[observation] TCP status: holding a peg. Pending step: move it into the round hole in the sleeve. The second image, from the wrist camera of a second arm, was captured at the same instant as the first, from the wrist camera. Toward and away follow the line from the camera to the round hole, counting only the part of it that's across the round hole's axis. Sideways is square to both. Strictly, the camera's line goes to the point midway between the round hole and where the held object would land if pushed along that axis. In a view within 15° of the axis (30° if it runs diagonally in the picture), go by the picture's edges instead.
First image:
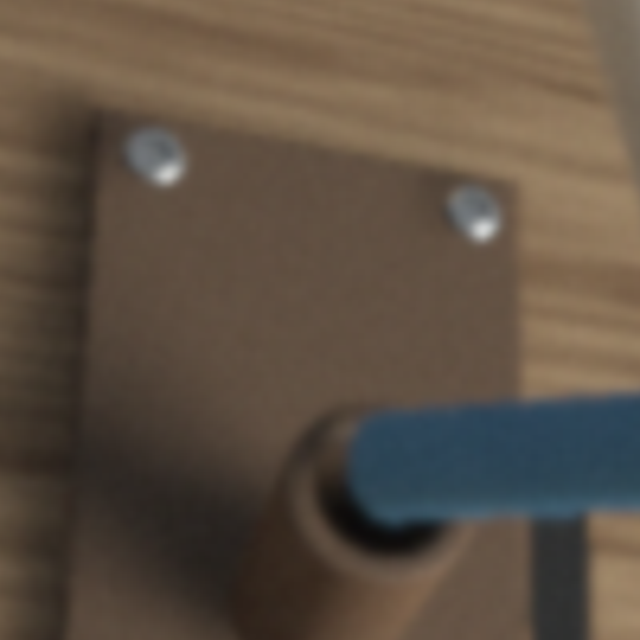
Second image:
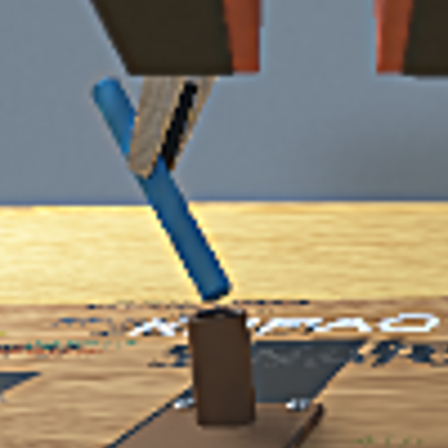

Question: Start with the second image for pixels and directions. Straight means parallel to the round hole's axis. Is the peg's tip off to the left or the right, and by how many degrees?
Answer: The right, 24°
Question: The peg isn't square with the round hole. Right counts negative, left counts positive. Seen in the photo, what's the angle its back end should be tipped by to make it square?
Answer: -24°
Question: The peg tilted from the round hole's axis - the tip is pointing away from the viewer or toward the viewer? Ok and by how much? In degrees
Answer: Toward, 27°
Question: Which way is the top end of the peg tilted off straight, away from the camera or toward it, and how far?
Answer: Away from the camera, 27 degrees
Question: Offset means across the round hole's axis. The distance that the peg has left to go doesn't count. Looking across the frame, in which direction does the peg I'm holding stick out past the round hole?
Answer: To the right.
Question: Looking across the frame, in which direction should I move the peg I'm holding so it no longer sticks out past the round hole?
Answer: To the left.
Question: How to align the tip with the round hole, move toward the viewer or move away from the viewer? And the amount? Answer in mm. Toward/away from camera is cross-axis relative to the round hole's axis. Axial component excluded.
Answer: Away, 0.4 mm
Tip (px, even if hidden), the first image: (381, 466)
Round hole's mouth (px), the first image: (382, 489)
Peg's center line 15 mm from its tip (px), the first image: (530, 457)
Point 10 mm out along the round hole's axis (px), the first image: (414, 434)
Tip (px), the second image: (219, 296)
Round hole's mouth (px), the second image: (217, 312)
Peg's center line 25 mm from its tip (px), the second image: (172, 210)
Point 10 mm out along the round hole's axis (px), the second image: (213, 271)
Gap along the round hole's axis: 3.9 mm
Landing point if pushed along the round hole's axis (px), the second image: (220, 312)
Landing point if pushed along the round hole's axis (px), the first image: (370, 487)
